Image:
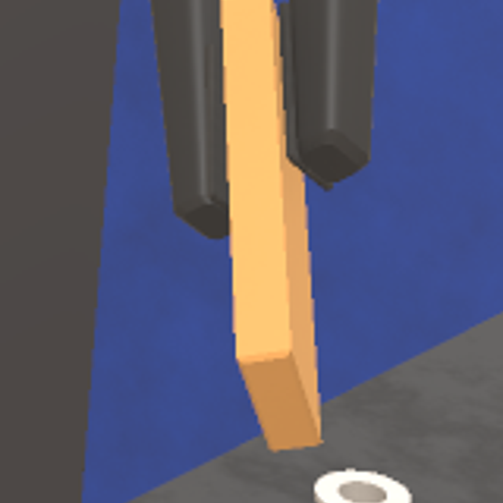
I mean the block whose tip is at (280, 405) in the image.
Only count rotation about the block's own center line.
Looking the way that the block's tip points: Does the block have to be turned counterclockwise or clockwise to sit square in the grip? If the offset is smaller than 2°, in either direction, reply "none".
Clockwise
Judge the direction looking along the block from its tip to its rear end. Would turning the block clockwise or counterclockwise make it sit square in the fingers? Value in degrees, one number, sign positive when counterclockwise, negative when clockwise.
26
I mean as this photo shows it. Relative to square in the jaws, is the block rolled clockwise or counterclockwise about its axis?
Clockwise
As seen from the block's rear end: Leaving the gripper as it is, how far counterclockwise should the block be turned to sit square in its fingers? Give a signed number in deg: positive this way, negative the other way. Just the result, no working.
-26
